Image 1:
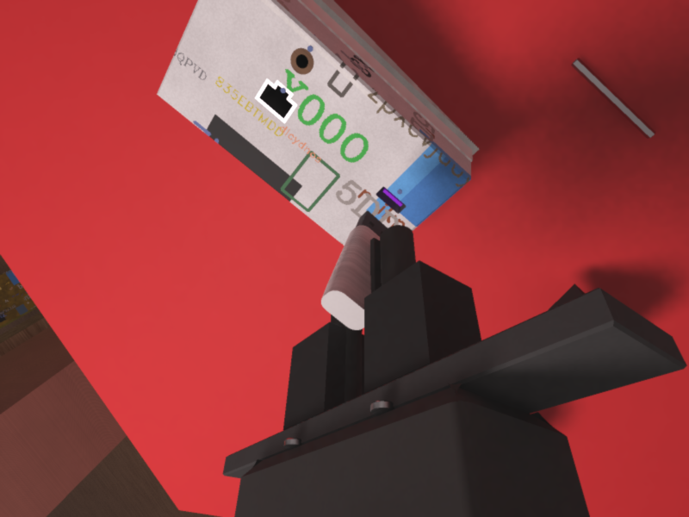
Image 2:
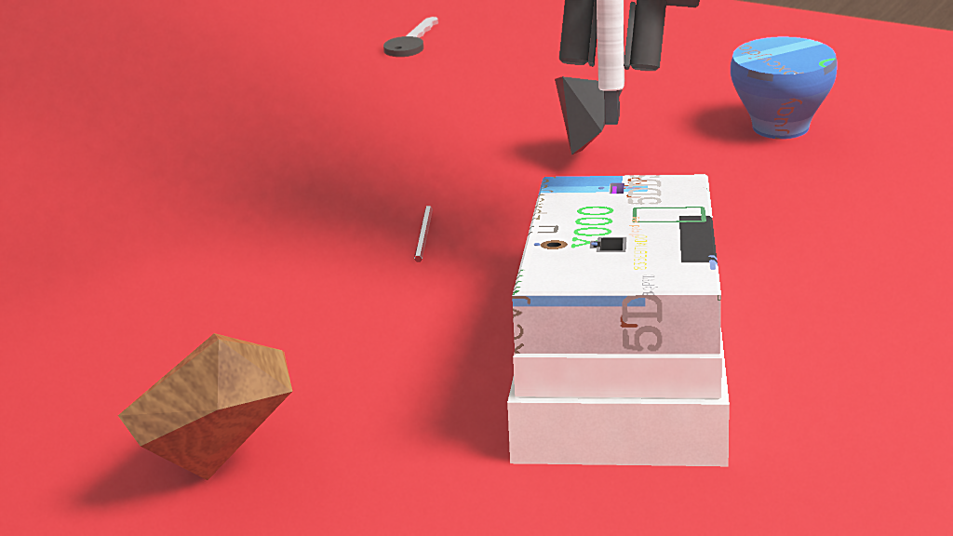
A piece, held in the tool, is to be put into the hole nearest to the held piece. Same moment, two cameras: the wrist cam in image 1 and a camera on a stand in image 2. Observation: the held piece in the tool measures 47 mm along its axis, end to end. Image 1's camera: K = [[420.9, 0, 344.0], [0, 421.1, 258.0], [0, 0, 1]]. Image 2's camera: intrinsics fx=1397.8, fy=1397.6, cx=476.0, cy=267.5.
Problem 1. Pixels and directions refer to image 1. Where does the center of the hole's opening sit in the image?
[390, 200]
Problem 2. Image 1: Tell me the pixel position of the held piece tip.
[375, 224]
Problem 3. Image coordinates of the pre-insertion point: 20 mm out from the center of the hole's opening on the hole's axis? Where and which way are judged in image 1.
[382, 224]
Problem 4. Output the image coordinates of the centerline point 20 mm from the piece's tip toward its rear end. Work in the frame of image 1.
[365, 255]
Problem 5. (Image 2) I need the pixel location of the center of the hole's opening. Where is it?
[616, 188]
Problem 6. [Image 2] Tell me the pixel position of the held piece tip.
[612, 120]
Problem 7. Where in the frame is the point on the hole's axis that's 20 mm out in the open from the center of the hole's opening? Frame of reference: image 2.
[615, 133]
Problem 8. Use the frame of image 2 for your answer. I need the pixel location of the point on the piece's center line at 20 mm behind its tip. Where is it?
[611, 63]
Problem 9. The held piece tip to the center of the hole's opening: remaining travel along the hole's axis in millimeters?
25 mm
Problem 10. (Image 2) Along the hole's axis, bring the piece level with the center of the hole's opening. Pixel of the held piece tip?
[613, 190]
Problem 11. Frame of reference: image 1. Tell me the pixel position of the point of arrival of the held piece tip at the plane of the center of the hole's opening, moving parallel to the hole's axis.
[387, 193]
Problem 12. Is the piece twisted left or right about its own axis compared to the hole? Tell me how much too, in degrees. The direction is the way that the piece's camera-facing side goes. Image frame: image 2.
2° left
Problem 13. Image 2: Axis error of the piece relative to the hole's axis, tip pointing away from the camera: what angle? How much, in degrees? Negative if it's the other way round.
0
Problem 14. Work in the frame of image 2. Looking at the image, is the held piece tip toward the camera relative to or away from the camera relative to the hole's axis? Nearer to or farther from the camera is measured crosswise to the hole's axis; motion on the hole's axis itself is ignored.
Toward
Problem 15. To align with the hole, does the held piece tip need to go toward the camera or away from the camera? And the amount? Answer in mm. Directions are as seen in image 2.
3 mm away
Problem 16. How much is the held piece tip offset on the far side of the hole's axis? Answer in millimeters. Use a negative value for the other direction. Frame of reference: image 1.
-2
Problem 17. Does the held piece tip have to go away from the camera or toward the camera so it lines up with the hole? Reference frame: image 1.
Away
